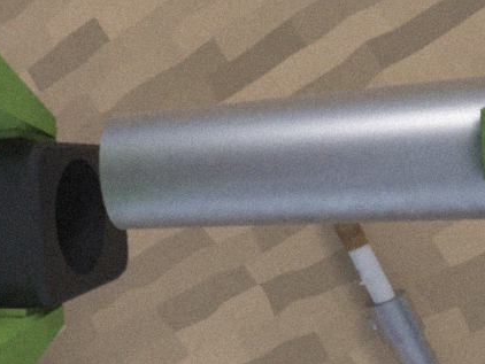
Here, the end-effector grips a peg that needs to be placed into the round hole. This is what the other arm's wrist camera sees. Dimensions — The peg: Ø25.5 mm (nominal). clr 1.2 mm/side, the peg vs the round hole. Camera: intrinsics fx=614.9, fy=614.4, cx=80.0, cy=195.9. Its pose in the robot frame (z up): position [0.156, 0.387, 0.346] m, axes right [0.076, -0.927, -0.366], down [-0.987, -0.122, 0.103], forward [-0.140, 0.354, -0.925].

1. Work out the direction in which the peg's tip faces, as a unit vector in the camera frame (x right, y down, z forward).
[-0.92, 0.05, 0.39]

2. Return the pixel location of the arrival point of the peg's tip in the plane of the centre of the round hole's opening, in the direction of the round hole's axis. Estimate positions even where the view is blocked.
(69, 175)

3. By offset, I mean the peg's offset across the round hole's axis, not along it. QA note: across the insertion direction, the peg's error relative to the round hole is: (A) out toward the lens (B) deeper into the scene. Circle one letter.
A

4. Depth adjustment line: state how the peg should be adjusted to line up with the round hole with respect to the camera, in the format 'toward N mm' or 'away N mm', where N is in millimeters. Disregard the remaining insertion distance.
away 6 mm

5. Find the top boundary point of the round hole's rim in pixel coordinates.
(79, 158)

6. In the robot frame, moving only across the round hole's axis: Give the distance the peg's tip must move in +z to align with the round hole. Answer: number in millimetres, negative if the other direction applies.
-5

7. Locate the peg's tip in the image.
(120, 172)

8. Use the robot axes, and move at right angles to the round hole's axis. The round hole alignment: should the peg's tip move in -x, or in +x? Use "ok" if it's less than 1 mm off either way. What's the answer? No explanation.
-x

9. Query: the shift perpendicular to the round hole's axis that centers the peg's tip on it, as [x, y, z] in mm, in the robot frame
[-9.9, -2.1, -5.1]

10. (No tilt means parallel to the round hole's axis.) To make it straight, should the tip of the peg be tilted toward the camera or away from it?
The tip should be tilted 2.7° away from the camera.

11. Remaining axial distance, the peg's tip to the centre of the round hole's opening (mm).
13 mm

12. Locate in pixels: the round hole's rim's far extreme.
(105, 213)

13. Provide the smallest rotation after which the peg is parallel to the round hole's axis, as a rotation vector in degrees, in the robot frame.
[-3, 0, 0]

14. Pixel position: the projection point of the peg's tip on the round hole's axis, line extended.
(132, 214)

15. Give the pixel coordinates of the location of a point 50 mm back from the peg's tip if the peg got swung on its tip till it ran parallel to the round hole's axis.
(368, 155)

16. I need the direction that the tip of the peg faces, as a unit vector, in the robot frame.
[-0.17, 0.98, -0.02]

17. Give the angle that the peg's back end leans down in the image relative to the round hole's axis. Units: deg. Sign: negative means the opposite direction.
0.0

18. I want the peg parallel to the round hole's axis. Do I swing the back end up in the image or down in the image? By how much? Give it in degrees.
0.0°

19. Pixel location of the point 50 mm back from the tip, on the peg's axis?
(368, 155)

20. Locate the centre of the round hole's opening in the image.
(82, 216)
